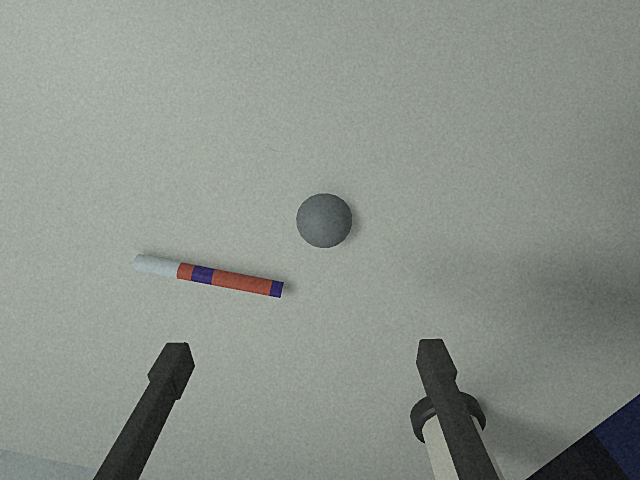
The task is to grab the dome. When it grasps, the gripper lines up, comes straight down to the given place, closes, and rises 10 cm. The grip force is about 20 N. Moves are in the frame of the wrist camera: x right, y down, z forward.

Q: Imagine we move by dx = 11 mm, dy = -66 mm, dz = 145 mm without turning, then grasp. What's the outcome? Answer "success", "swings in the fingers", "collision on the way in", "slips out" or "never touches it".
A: success

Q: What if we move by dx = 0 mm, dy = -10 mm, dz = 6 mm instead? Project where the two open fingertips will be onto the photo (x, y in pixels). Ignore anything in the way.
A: [198, 325] and [412, 322]

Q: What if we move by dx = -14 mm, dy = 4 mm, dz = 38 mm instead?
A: [196, 334] and [368, 332]
